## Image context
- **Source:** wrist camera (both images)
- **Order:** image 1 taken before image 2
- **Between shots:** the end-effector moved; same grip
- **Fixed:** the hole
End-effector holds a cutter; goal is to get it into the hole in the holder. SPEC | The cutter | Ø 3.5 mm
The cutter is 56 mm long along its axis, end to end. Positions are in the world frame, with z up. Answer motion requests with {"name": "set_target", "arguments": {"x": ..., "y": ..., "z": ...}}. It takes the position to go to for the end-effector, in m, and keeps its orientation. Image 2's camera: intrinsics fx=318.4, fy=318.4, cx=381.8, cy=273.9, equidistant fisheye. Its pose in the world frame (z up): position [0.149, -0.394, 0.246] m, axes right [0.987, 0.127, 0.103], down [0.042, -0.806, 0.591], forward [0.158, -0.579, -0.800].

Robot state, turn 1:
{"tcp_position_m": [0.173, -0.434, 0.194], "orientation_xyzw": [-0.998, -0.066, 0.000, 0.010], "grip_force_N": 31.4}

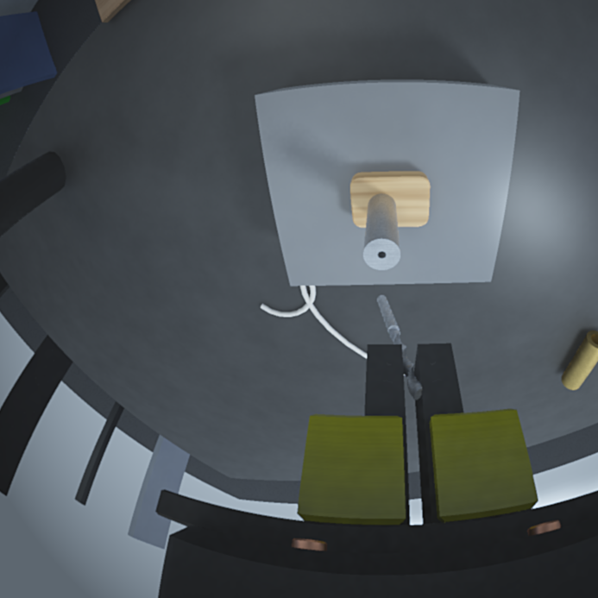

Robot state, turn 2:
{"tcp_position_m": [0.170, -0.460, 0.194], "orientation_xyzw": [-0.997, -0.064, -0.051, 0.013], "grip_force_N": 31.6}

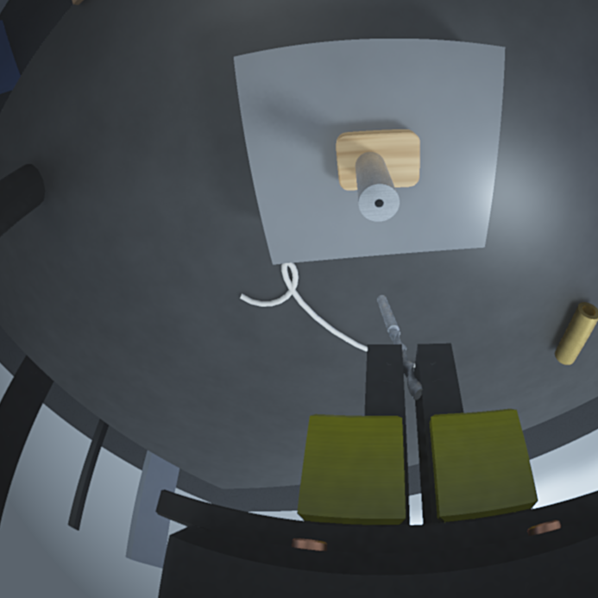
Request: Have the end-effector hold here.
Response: {"name": "set_target", "arguments": {"x": 0.170, "y": -0.460, "z": 0.194}}
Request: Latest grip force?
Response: 31.6 N
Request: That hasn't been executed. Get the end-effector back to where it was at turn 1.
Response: {"name": "set_target", "arguments": {"x": 0.173, "y": -0.434, "z": 0.194}}
